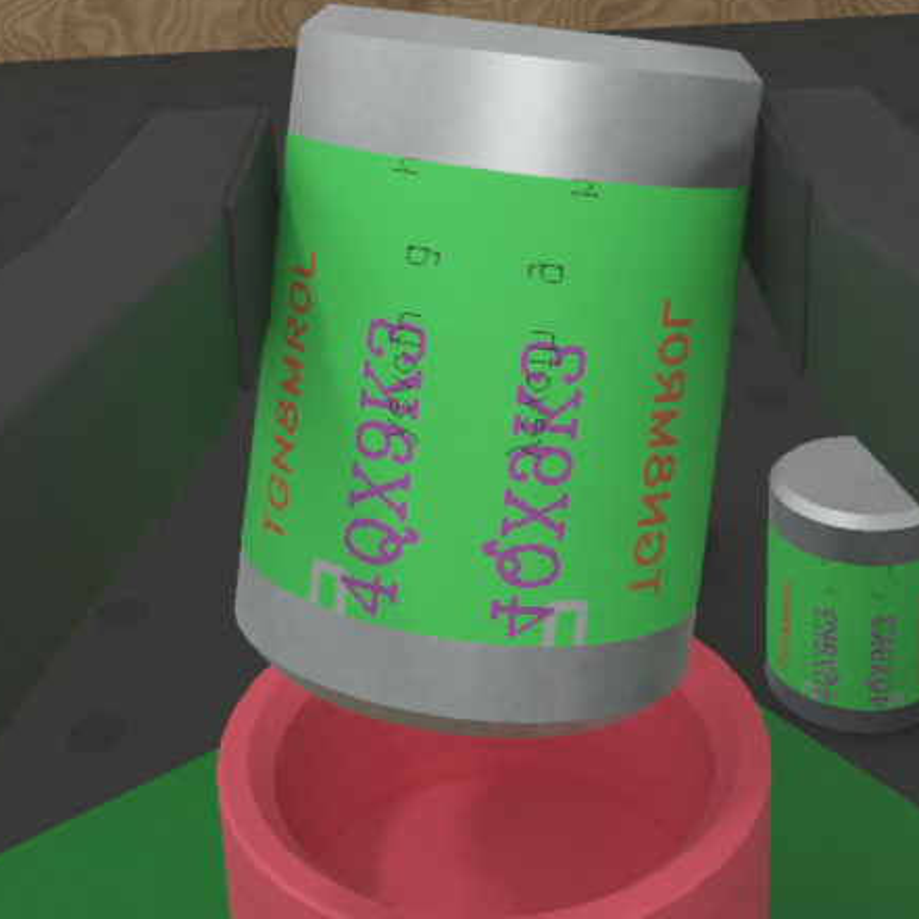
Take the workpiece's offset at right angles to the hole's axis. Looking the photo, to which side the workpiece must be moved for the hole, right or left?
Right
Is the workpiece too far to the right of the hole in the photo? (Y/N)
N
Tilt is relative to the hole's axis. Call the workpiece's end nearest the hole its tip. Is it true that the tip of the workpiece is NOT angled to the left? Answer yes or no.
no
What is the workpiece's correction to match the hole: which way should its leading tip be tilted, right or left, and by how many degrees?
Right, 9 degrees
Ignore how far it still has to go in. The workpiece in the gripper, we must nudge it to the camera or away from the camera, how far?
Away from the camera, 5.8 mm.
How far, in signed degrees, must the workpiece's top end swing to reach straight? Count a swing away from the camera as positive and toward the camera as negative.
-14°
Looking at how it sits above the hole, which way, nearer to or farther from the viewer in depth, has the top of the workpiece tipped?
Away from the viewer
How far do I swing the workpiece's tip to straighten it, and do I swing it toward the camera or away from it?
14°, away from the camera
